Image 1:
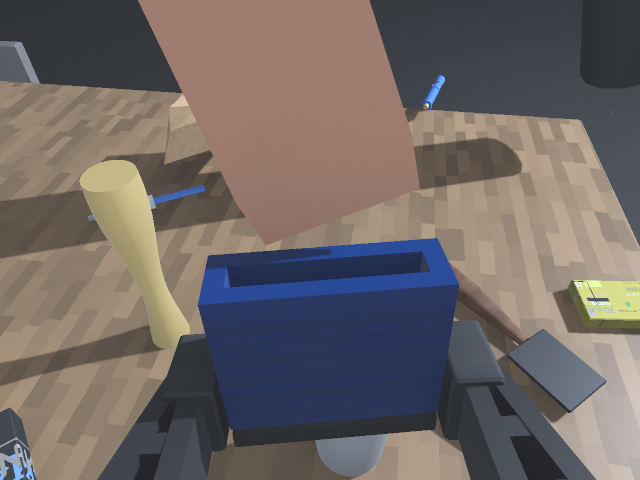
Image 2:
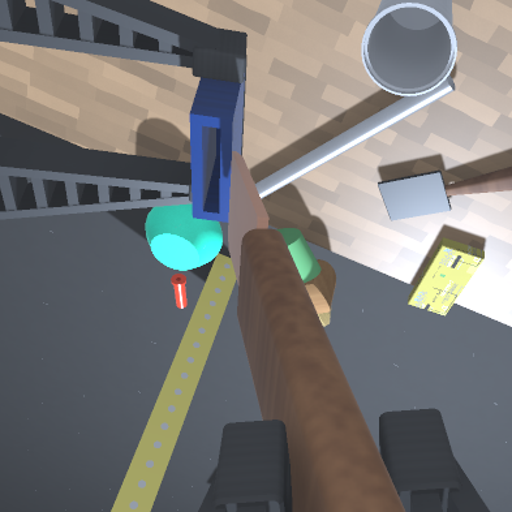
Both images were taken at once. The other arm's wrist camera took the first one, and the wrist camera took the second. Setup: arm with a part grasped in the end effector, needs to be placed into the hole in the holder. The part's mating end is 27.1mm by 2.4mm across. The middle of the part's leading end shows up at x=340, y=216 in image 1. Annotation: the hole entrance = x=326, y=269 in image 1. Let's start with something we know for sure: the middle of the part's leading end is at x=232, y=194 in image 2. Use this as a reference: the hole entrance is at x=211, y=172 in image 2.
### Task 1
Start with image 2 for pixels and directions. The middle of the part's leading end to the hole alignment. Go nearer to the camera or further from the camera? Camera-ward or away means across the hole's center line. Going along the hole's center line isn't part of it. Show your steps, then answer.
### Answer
Image 2: leading end at x=232, y=194, hole at x=211, y=172
Image 1: leading end at x=340, y=216, hole at x=326, y=269
Let g be the gap along the axis, d the offset away from image 2's camera, and s the offset to the right in image 2
s ≈ 6.9 mm
In image 2 it looks 4.3 mm out along the axis: 0.62 g + 0.78 d - 0.02 s = 4.3
In image 1 it looks 7.8 mm out along the axis: 0.78 g - 0.06 d + 0.62 s = 7.8
Solving: g = 4.7 mm, d = 2.0 mm
So: Nearer
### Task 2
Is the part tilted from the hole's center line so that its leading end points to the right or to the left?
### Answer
Left
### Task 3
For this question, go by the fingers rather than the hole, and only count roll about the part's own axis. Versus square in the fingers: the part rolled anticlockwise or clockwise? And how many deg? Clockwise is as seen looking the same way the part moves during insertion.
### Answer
11° clockwise
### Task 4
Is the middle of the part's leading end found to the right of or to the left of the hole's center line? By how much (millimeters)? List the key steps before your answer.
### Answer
Leading end at x=232, y=194, hole at x=211, y=172
Gap along the axis ≈ 4.7 mm
Pushed straight in, it lands at x=234, y=183
Its miss has a component of 24.7 px to the right
Scale that way ≈ 3.6 px/mm
Offset = 24.7 / 3.6 = 6.9 mm
So: 6.9 mm right
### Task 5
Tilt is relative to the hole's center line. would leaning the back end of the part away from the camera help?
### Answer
yes
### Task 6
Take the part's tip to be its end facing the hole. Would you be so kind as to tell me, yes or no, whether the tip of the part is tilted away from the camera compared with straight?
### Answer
Yes
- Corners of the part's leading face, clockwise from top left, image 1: x=266, y=242, x=418, y=186, x=419, y=188, x=265, y=245
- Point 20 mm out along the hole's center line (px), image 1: x=320, y=140
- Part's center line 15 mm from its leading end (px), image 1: x=303, y=122
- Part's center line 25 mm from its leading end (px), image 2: x=244, y=232
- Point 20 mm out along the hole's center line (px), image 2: x=200, y=219
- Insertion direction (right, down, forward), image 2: [0.02, -0.76, 0.65]
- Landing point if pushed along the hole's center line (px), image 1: x=341, y=241
